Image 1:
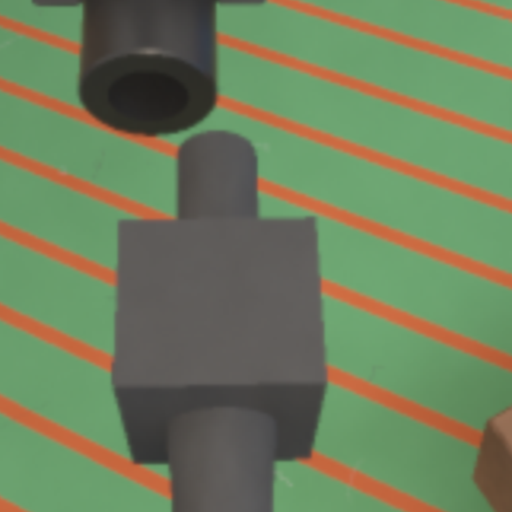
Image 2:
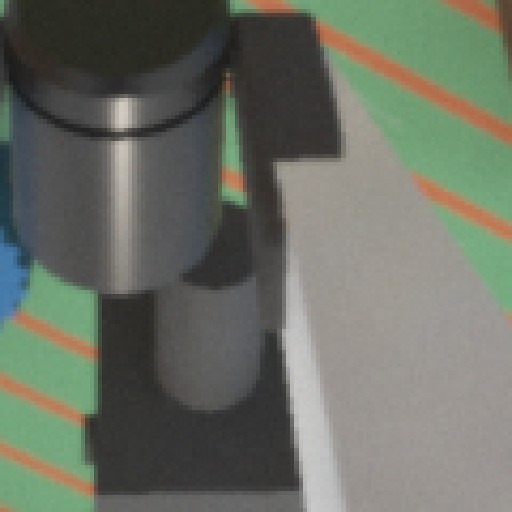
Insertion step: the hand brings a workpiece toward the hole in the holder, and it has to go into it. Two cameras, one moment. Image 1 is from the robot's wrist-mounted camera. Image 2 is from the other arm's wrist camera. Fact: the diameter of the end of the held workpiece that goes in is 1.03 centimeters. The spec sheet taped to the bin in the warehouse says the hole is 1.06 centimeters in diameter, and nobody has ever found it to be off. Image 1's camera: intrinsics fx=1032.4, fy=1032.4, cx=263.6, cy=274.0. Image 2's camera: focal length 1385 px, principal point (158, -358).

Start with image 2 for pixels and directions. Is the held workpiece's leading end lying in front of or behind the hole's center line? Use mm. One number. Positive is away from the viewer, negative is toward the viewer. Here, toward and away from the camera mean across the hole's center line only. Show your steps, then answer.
Image 2: tip at (213, 241), hole at (117, 203)
Image 1: tip at (216, 152), hole at (148, 97)
Let g be the gap along the axis, d the offset away from image 2's camera, and s the offset to the right in image 2
s ≈ 8.7 mm
In image 2 it looks 3.3 mm out along the axis: 0.62 g - 0.78 d + 0.04 s = 3.3
In image 1 it looks 6.7 mm out along the axis: 0.79 g + 0.61 d - 0.08 s = 6.7
Solving: g = 7.6 mm, d = 2.3 mm
Answer: 2.3

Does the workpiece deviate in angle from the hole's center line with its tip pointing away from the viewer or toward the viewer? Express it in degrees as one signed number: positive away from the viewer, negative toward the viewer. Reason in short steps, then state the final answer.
Tip at (213, 241)
30 mm back along its center line: (203, 434)
If it were straight, that would be at (203, 434)
The difference has a component of 0.0 px toward the viewer
At about 9.66 px/mm, that's 0.0 / 9.66 = 0.0 mm
Its tail end leans asin(0.0 / 30) = 0° that way
Answer: 0
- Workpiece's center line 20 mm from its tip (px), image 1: (219, 290)
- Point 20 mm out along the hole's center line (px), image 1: (145, 229)
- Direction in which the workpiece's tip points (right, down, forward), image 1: [-0.04, -0.88, 0.47]
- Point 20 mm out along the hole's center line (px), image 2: (117, 345)
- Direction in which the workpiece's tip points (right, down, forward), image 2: [0.02, -0.87, -0.49]
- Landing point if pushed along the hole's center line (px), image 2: (216, 184)
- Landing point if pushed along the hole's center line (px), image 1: (215, 105)

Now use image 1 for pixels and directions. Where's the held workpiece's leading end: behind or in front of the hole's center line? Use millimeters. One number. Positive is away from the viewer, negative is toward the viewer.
1.5

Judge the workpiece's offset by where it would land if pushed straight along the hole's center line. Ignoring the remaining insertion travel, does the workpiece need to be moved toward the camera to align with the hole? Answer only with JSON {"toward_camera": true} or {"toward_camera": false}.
{"toward_camera": true}
